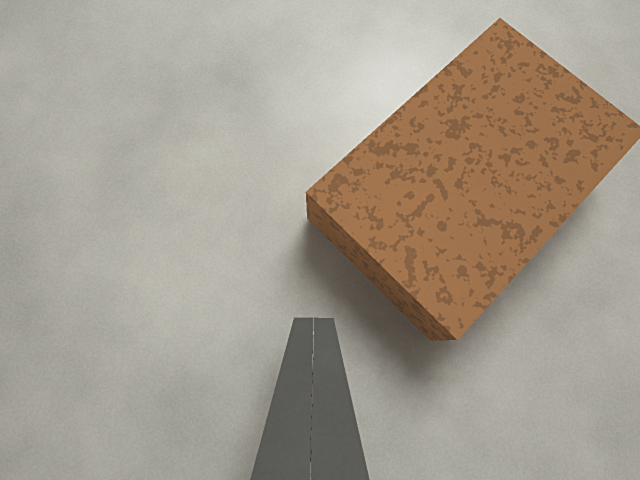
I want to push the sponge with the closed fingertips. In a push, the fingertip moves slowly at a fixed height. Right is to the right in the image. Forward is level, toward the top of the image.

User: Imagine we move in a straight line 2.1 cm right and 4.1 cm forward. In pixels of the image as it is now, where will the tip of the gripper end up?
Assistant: [371, 212]

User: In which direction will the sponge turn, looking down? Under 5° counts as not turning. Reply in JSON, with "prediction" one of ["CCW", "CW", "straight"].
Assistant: {"prediction": "CW"}

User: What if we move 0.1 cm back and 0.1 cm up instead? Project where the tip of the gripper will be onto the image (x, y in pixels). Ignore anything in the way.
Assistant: [312, 330]

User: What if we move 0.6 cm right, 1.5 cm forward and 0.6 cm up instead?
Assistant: [330, 281]

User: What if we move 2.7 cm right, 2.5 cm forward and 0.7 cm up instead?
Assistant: [394, 250]
